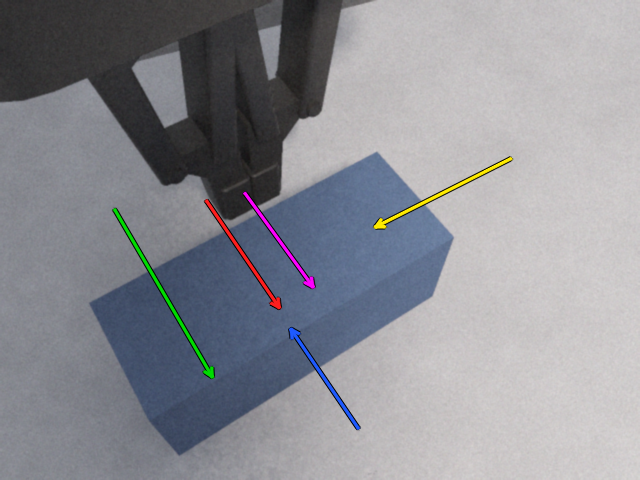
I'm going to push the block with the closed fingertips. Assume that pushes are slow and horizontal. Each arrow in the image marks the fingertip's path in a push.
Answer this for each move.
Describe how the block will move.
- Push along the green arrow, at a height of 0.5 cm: It slides, and turns counterclockwise by about 25° (seen from above).
